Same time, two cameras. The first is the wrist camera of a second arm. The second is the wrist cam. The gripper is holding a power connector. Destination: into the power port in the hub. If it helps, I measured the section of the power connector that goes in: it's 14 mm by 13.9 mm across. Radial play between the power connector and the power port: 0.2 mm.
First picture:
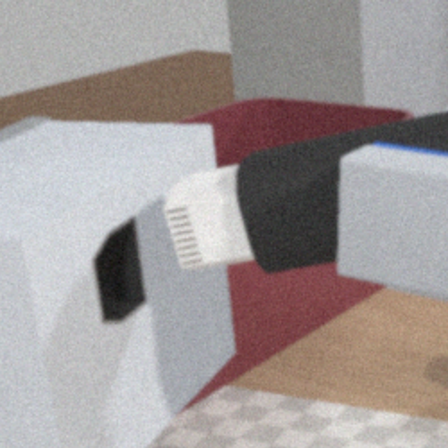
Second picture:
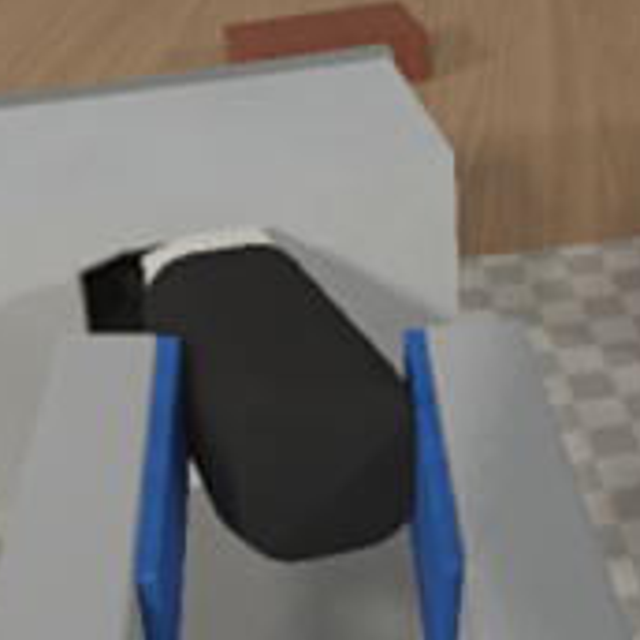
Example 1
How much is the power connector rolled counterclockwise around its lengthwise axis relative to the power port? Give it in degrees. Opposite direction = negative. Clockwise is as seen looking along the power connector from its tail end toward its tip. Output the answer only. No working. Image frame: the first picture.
-2
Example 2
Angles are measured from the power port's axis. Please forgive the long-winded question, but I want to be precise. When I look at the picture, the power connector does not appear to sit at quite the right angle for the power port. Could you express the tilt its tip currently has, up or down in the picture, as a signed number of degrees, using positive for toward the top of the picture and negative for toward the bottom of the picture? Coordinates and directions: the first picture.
-13°
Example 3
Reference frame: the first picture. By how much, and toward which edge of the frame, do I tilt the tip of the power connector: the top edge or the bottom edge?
13° toward the top edge
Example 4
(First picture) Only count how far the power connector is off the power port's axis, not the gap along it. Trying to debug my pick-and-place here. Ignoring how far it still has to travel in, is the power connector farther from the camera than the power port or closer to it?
Farther
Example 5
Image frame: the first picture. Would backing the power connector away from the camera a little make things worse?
Yes
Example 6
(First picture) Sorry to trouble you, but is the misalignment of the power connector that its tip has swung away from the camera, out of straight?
No
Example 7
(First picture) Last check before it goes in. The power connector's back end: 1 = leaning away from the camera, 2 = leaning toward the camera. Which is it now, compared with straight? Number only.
1
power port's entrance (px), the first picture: (119, 275)
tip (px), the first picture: (185, 227)
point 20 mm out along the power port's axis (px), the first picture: (235, 282)
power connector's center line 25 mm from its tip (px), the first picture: (332, 198)
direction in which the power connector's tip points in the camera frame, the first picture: [-0.95, 0.13, 0.27]
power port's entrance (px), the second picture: (141, 300)
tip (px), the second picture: (204, 287)
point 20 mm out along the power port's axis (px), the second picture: (155, 389)
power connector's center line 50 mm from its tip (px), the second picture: (321, 465)
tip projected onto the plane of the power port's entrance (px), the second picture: (195, 251)
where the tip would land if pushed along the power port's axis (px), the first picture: (135, 224)
